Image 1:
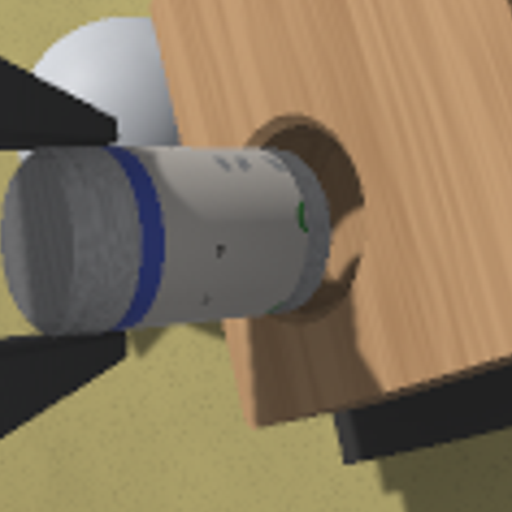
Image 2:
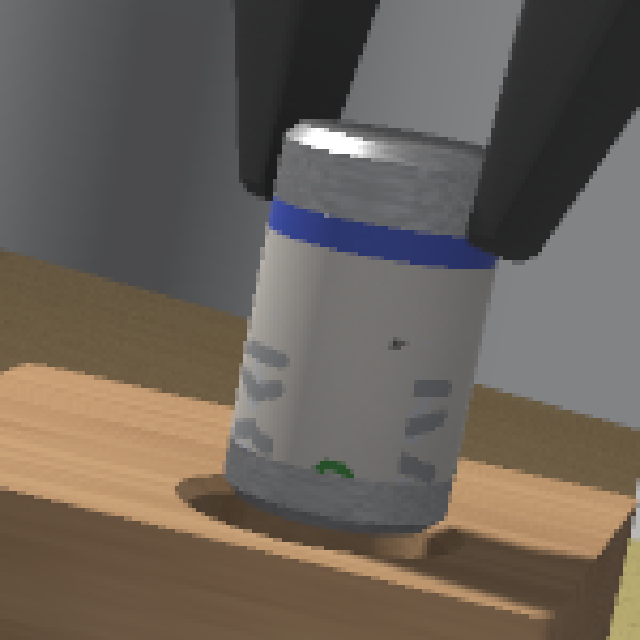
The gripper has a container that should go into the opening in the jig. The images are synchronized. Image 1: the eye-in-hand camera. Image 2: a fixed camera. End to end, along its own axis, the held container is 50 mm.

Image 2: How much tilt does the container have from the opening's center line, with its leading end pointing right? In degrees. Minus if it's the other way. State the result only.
0
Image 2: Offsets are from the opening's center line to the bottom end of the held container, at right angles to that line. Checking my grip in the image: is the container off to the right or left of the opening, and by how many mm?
Right, 1.5 mm
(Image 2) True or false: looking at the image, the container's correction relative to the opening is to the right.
False
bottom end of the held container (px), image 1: (282, 230)
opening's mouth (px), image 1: (290, 219)
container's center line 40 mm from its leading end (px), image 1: (90, 239)
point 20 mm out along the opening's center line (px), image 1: (201, 223)
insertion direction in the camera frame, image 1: [0.83, -0.02, 0.55]
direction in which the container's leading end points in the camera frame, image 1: [0.83, -0.02, 0.56]
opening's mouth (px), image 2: (318, 514)
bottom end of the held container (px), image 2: (331, 507)
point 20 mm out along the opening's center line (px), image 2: (346, 369)
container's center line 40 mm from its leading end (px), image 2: (387, 212)
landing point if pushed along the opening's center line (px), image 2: (329, 518)
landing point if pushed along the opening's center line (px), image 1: (289, 230)
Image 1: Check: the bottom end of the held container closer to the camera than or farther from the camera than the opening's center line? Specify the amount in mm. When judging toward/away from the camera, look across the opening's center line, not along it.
farther, 0.5 mm
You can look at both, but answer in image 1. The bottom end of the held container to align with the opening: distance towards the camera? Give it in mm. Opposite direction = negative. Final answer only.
0.5
